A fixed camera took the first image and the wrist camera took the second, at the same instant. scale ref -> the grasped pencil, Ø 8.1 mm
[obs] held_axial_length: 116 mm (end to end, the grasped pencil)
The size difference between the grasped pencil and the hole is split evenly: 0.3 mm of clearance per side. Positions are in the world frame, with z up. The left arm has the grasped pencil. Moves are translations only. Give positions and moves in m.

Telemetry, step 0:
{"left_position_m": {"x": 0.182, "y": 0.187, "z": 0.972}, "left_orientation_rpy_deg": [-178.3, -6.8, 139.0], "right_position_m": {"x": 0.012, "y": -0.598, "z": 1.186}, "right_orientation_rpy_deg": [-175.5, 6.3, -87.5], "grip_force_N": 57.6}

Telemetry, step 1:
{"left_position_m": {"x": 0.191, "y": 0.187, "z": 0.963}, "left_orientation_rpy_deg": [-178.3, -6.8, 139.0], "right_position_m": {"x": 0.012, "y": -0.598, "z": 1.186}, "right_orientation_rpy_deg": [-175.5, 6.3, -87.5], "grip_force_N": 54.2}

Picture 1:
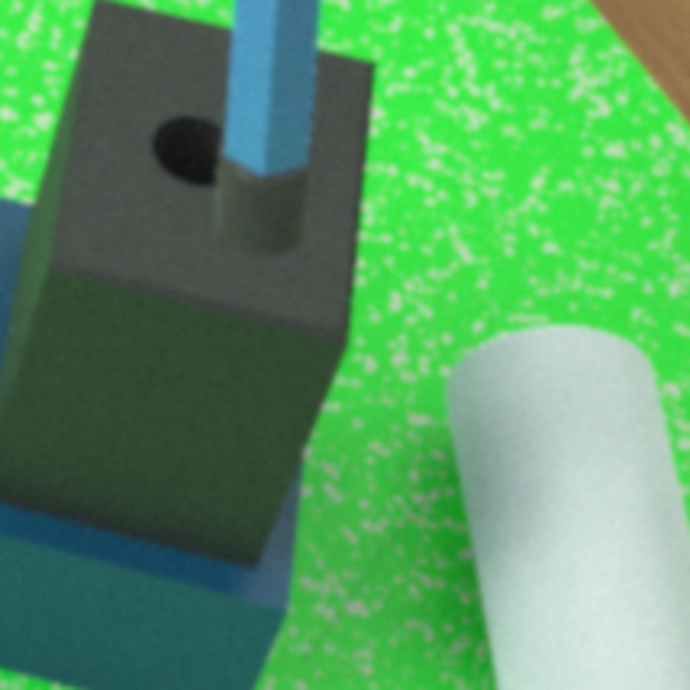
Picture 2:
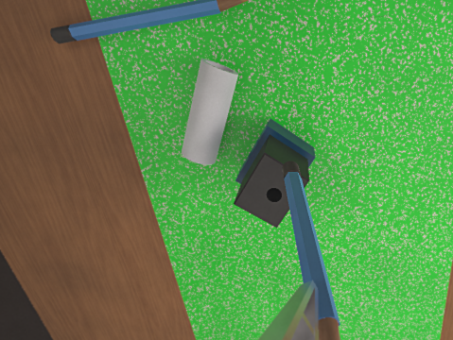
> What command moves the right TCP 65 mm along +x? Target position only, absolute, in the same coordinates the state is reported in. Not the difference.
{"x": 0.077, "y": -0.598, "z": 1.186}

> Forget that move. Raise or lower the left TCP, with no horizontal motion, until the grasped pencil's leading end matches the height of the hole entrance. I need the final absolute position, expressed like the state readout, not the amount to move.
{"x": 0.191, "y": 0.187, "z": 0.942}
